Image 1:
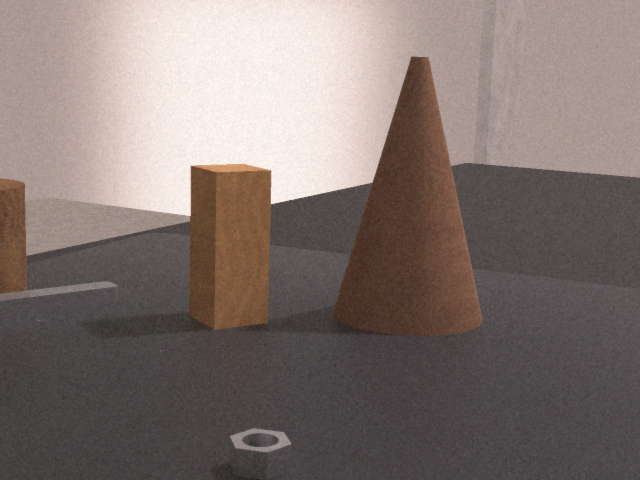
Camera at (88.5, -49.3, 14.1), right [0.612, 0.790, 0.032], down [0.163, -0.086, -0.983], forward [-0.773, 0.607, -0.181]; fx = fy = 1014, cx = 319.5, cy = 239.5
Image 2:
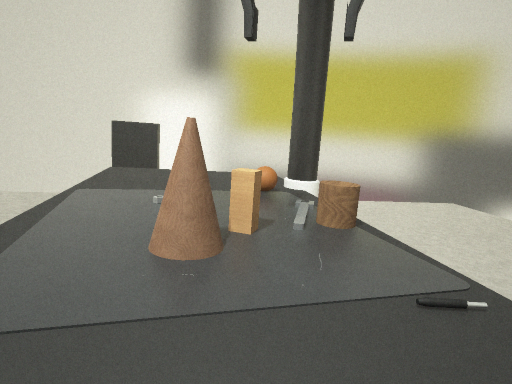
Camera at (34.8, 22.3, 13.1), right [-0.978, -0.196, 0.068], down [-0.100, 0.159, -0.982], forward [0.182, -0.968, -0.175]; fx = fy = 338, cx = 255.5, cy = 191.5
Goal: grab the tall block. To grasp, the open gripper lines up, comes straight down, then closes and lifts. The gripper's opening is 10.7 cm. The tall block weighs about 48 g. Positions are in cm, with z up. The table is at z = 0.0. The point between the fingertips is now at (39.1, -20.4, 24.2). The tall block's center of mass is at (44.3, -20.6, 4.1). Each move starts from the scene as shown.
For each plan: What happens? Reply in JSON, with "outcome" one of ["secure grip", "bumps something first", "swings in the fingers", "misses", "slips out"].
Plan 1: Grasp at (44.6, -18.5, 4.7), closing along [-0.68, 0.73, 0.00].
{"outcome": "slips out"}
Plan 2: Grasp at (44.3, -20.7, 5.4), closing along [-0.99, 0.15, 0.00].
{"outcome": "secure grip"}
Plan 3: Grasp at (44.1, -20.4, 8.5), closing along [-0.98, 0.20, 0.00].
{"outcome": "misses"}
